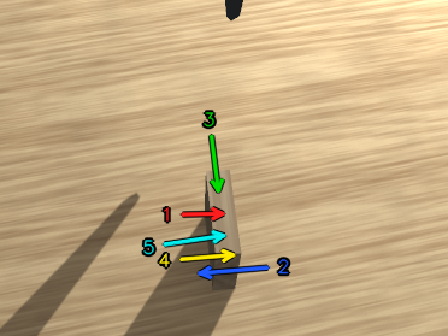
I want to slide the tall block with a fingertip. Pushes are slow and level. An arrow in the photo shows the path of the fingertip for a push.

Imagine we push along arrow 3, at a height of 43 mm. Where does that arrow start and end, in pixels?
From (211, 136) to (218, 190)

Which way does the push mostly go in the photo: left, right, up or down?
down

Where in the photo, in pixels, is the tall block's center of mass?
(220, 232)

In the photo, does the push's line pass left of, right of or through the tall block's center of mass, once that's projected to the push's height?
Through it

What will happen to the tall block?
It slides along with almost no turn.
